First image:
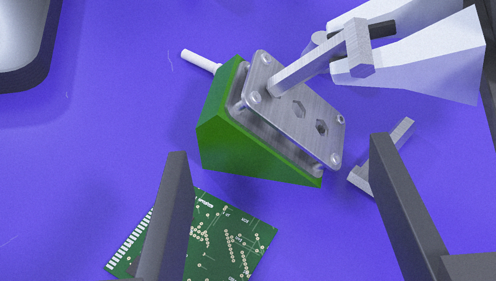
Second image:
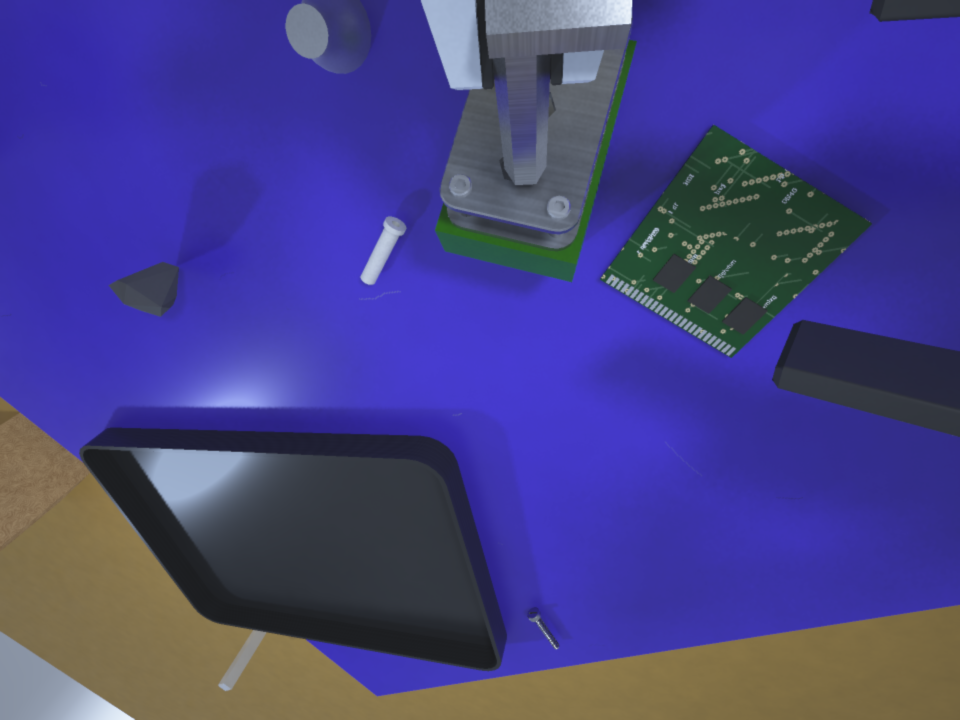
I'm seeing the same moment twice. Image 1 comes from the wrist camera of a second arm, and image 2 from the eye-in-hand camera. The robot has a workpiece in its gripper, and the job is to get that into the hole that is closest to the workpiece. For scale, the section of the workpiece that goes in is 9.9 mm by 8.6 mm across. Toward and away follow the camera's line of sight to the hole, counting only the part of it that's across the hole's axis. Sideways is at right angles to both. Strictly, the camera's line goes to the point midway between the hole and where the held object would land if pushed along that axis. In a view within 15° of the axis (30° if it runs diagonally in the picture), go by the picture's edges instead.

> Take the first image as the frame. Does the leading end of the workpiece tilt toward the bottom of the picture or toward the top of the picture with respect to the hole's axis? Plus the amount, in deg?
0°

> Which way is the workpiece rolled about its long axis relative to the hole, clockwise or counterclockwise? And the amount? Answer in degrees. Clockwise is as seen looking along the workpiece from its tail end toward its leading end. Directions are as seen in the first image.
Counterclockwise, 16°

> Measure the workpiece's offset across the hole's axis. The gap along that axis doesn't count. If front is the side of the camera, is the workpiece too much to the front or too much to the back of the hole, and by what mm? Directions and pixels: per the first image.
Too much to the front, 3 mm.

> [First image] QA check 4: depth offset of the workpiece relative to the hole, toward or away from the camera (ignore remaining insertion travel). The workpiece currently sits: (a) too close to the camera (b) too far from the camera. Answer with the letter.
a

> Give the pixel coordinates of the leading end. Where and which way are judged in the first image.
[274, 88]

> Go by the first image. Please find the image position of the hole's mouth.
[274, 89]

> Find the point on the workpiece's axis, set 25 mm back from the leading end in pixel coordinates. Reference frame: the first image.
[315, 61]

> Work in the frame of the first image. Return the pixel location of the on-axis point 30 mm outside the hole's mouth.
[324, 58]

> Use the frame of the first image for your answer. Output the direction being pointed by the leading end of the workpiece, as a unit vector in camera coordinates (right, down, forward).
[-0.63, 0.36, 0.69]

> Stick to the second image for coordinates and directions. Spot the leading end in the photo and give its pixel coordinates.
[525, 168]

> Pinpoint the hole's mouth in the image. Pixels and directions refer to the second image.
[519, 164]

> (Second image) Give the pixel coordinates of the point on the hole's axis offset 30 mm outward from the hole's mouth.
[514, 84]

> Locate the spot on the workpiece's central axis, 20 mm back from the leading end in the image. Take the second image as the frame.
[523, 119]

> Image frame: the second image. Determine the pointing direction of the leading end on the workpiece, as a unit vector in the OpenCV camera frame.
[0.10, 0.15, 0.98]

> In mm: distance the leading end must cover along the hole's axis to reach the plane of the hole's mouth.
2 mm

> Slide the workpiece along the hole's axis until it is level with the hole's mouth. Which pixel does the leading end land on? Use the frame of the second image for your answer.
[525, 174]

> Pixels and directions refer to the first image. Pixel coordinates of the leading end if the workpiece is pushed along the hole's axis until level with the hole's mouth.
[270, 90]
